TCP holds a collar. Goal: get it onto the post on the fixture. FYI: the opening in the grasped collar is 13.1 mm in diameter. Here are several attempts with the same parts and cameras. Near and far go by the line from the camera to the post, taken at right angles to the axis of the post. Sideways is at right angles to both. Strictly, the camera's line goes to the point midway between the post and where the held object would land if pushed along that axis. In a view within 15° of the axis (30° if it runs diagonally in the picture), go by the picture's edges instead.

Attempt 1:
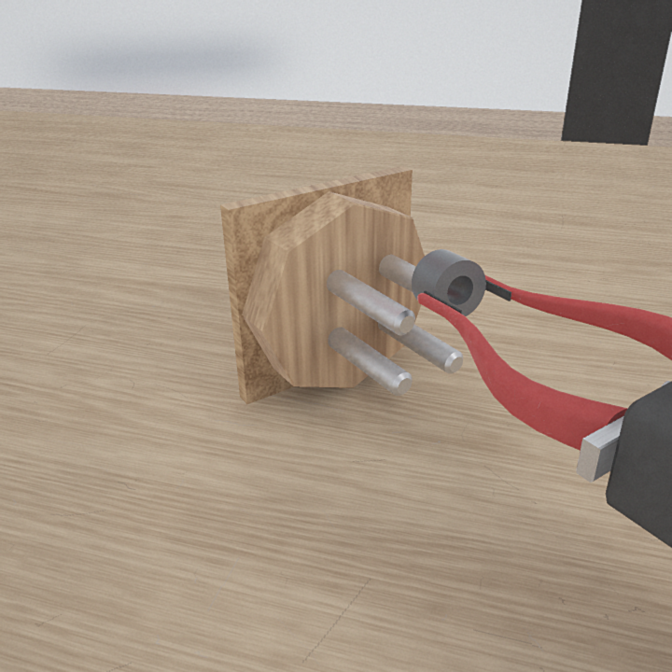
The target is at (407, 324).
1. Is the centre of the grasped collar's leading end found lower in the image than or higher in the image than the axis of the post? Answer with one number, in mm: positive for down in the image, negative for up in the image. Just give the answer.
-24.6
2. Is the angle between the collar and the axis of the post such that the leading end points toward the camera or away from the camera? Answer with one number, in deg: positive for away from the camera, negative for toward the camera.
11

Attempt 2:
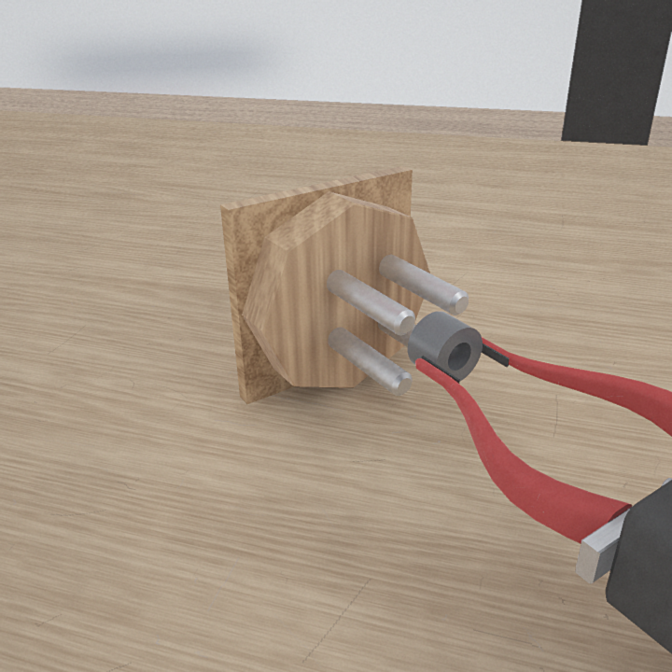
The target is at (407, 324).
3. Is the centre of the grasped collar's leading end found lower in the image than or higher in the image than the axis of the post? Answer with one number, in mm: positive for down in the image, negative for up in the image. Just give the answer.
0.0
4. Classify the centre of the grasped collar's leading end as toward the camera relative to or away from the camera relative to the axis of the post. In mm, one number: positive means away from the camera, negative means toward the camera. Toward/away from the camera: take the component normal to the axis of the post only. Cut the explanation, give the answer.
0.0
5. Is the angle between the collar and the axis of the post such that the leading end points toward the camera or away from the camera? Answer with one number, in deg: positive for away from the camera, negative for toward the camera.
0
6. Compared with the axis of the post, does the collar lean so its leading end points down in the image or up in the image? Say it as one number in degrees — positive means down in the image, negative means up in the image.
0
